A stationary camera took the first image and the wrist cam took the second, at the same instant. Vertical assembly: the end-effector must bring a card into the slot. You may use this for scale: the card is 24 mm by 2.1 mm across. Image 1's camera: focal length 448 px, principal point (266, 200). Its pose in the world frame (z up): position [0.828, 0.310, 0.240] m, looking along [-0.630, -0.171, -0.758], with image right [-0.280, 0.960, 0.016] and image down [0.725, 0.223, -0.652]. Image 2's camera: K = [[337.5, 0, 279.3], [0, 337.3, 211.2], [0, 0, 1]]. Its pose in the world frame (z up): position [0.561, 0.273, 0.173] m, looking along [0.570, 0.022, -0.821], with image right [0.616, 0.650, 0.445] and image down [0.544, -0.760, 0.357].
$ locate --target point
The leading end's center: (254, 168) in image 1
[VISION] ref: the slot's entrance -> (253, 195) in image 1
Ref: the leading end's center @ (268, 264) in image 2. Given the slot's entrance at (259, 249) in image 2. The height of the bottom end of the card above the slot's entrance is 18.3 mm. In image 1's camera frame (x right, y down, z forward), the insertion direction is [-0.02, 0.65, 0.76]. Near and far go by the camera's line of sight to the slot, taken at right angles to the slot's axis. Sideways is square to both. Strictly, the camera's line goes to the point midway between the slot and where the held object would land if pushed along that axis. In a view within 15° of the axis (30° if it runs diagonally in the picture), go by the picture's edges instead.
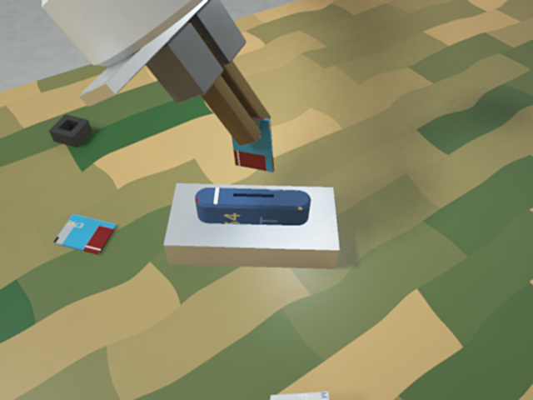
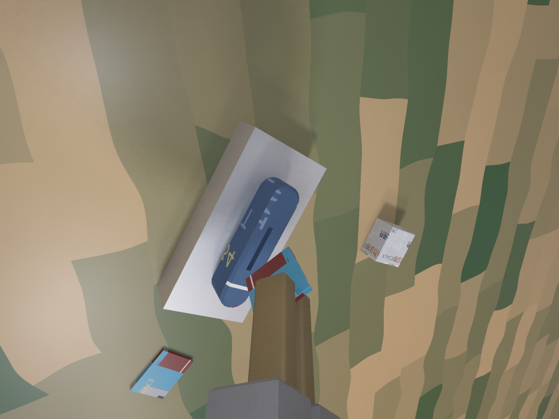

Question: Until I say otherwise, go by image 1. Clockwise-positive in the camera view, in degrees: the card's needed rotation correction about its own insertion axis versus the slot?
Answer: -23°
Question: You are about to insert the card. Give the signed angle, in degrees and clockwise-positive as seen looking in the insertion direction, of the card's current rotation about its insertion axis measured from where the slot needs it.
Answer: +23°
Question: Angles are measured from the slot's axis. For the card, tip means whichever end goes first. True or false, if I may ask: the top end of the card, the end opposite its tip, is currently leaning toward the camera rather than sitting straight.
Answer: False
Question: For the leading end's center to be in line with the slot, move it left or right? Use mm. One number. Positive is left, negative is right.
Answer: 0.7
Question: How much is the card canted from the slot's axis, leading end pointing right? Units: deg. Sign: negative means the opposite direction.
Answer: 5
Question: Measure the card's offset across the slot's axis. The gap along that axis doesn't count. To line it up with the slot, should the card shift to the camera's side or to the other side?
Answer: the camera's side
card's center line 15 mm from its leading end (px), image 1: (252, 145)
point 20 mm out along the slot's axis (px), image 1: (253, 171)
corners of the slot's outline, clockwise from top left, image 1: (233, 193), (274, 194), (274, 197), (232, 196)
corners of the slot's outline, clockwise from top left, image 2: (268, 226), (273, 228), (250, 270), (245, 269)
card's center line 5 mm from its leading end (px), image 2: (270, 269)
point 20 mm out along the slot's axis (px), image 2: (277, 269)
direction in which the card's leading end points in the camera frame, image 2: [-0.22, -0.35, 0.91]
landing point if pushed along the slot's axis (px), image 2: (252, 245)
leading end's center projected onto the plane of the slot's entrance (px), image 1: (254, 189)
